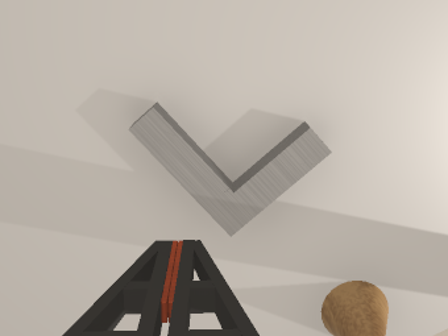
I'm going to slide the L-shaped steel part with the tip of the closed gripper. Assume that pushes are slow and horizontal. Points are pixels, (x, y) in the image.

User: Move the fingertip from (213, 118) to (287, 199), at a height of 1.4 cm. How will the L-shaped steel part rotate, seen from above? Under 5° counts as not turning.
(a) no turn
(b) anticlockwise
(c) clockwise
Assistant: c
